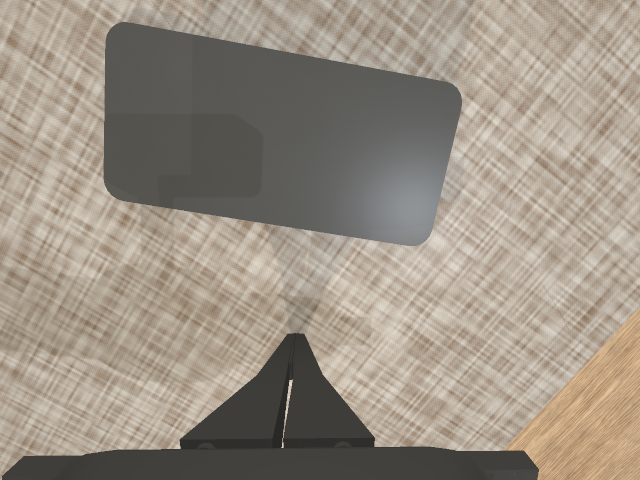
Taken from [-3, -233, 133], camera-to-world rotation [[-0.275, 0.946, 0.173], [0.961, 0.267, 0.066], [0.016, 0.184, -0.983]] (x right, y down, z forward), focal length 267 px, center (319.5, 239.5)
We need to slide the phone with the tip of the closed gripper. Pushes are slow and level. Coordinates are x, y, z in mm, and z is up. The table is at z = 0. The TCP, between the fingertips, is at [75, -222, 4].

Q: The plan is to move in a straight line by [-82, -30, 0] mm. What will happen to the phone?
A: It slides along with almost no turn.

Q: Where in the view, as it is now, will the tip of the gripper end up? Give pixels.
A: [279, 170]

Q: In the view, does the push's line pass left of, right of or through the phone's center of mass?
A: Through it
